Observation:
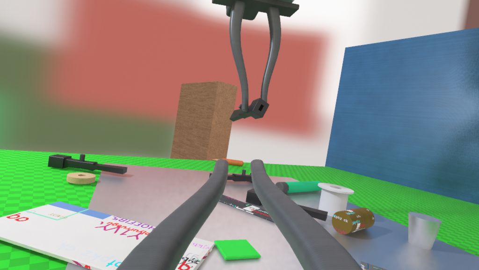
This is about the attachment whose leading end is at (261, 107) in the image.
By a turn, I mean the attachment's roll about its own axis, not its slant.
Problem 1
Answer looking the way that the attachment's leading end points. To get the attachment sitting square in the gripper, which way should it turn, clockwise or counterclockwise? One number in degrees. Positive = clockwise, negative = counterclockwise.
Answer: 29

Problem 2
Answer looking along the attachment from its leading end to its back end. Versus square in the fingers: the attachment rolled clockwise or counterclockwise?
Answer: Clockwise

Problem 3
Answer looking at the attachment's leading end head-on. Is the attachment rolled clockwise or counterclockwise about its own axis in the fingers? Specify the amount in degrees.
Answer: Clockwise, 29°
